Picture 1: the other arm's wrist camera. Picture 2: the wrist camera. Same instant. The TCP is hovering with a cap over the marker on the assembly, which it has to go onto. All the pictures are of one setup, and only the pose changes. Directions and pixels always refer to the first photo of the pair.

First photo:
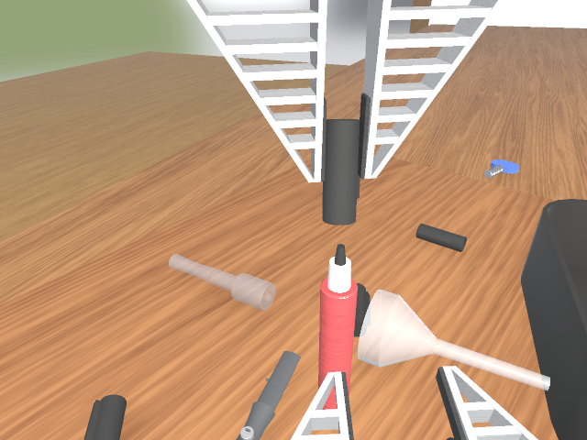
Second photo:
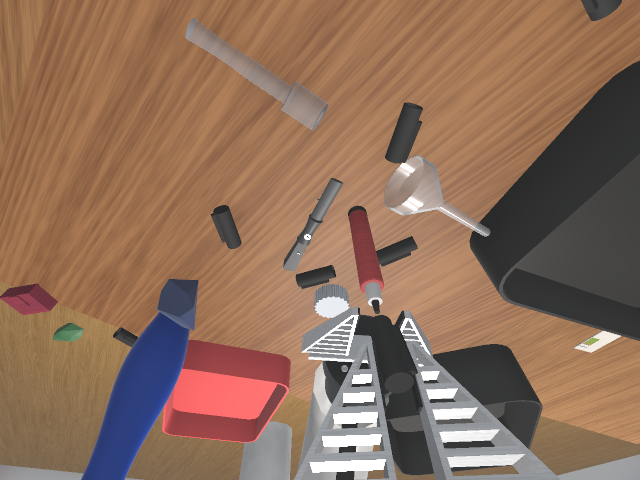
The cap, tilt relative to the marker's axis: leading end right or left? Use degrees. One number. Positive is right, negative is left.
1
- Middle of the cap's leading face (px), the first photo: [338, 220]

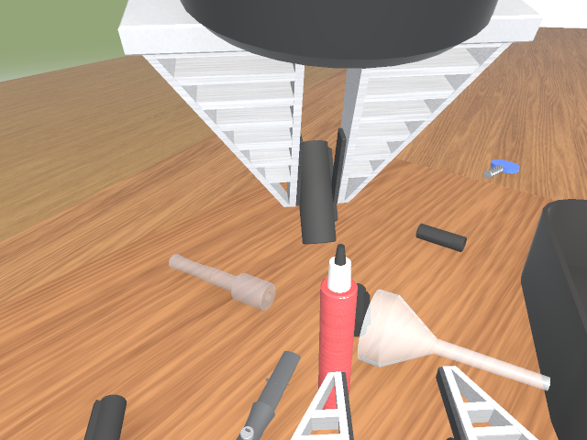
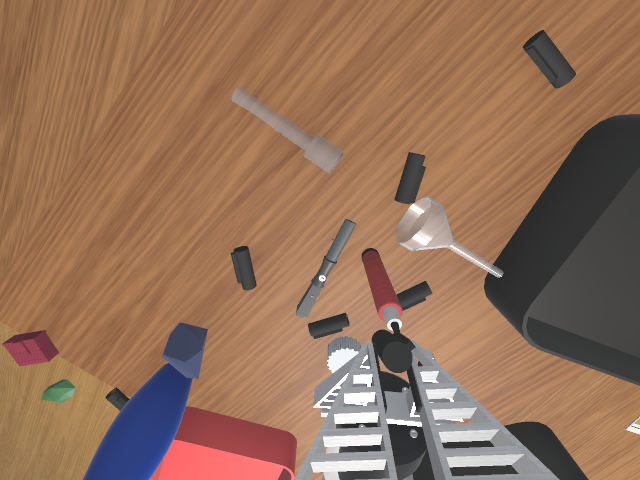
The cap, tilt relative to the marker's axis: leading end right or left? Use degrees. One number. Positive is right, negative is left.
7
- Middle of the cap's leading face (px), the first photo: [319, 242]

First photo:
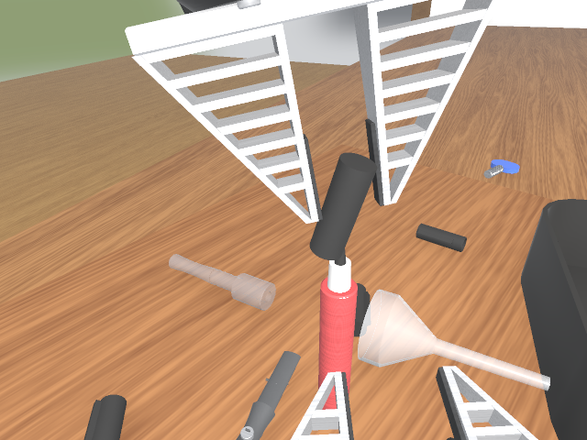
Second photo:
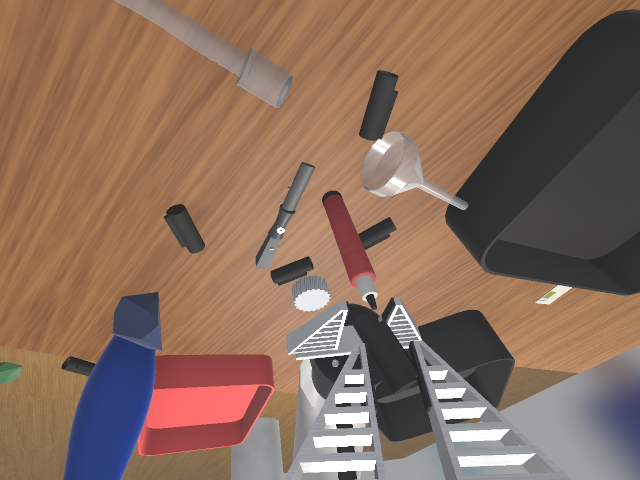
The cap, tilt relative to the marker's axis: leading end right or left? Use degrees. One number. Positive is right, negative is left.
-15
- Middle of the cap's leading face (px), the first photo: [325, 249]

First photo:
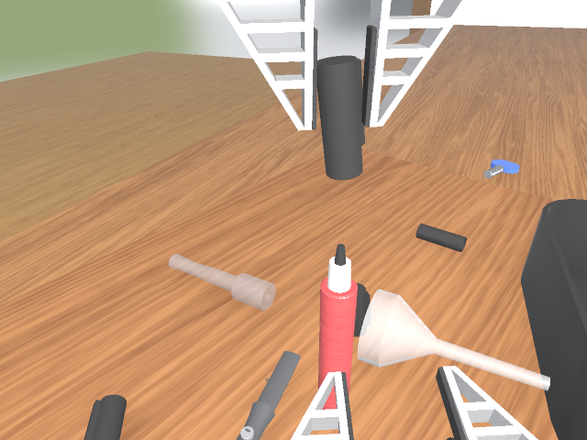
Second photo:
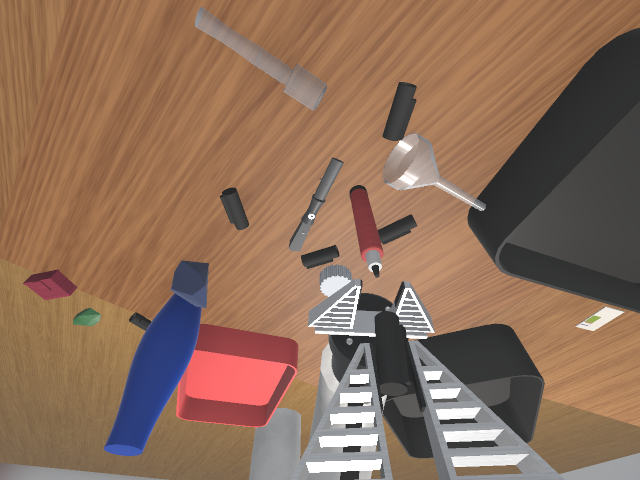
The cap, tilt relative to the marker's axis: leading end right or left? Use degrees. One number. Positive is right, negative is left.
7
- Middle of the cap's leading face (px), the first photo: [344, 172]
